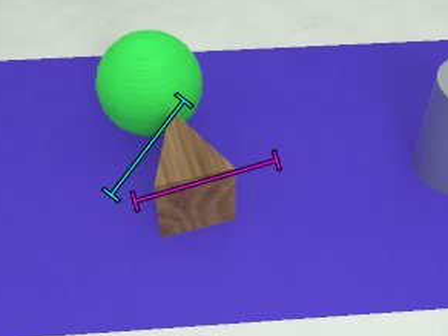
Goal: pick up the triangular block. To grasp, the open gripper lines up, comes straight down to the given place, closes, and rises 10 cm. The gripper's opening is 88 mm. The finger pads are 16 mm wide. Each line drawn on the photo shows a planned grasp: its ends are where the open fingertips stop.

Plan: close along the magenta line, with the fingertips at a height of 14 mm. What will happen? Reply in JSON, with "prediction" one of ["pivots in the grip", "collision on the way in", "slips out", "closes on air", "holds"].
{"prediction": "holds"}
